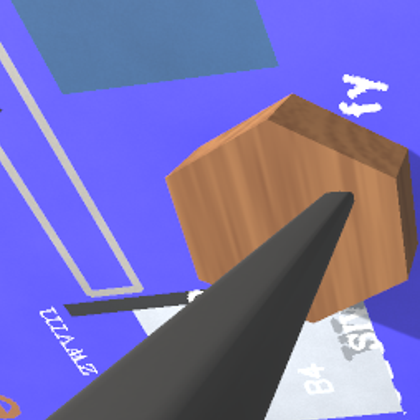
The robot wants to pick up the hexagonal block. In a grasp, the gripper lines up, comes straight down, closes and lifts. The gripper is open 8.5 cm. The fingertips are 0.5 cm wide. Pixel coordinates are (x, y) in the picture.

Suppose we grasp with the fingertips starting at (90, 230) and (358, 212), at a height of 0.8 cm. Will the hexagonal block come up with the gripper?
No
